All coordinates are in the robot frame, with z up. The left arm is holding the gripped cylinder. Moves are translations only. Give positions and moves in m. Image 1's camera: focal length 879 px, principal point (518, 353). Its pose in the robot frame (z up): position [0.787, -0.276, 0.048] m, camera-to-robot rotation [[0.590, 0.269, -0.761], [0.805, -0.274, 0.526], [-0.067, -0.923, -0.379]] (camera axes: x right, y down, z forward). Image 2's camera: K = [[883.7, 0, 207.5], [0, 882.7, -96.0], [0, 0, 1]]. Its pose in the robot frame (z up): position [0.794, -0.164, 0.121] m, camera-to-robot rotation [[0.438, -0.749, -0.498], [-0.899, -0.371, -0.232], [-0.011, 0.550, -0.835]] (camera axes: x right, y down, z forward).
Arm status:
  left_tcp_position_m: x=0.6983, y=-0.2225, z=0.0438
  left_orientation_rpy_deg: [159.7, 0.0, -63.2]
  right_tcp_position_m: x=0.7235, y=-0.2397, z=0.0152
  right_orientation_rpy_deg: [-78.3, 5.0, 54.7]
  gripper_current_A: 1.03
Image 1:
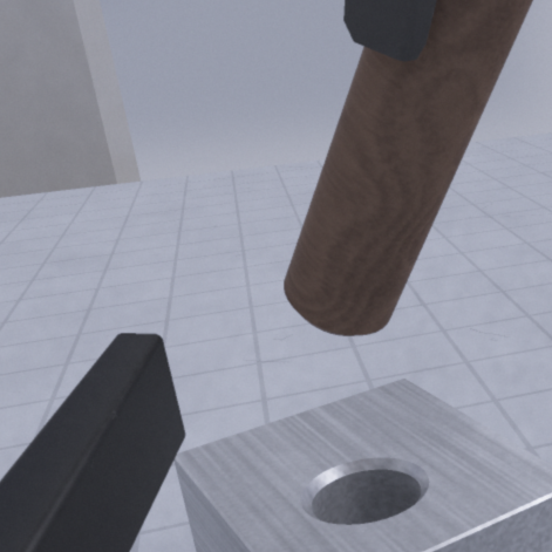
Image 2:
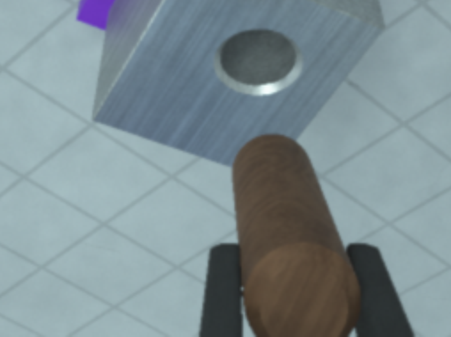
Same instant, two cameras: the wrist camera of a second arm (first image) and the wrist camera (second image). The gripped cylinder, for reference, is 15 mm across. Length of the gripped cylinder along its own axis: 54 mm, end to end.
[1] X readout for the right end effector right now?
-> 0.7235 m
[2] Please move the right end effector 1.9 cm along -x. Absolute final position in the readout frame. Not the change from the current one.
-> x=0.7045, y=-0.2397, z=0.0152
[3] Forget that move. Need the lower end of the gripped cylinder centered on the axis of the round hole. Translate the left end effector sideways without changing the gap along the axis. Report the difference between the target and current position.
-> x=-0.0011, y=0.0010, z=0.0000
